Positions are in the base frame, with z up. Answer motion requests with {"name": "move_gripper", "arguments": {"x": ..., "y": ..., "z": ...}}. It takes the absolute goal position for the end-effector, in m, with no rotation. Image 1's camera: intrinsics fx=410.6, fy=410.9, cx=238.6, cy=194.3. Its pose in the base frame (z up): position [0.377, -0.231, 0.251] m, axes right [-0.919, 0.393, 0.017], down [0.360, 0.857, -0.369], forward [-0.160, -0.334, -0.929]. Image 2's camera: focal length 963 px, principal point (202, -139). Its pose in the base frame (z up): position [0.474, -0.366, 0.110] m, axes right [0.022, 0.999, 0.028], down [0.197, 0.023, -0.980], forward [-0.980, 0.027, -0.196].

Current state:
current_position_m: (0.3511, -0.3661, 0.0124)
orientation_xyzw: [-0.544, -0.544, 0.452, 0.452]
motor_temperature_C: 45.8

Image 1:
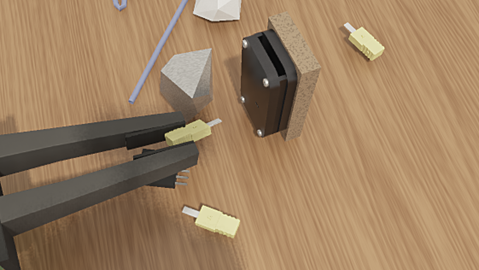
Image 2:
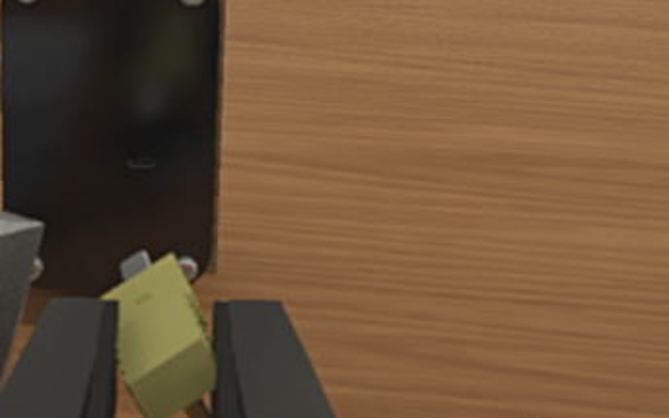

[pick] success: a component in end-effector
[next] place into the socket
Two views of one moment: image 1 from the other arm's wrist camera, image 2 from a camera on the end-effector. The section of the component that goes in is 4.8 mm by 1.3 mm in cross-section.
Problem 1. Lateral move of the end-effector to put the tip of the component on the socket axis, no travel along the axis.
{"name": "move_gripper", "arguments": {"x": 0.3511, "y": -0.3657, "z": 0.0155}}

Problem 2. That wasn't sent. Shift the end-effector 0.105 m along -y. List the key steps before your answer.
Now at (0.3511, -0.3661, 0.0124)
Move by (0.0000, -0.1050, 0.0000)
x: 0.3511 + 0.0000 = 0.3511
y: -0.3661 - 0.1050 = -0.4711
z: 0.0124 + 0.0000 = 0.0124
Final answer: {"name": "move_gripper", "arguments": {"x": 0.3511, "y": -0.4711, "z": 0.0124}}
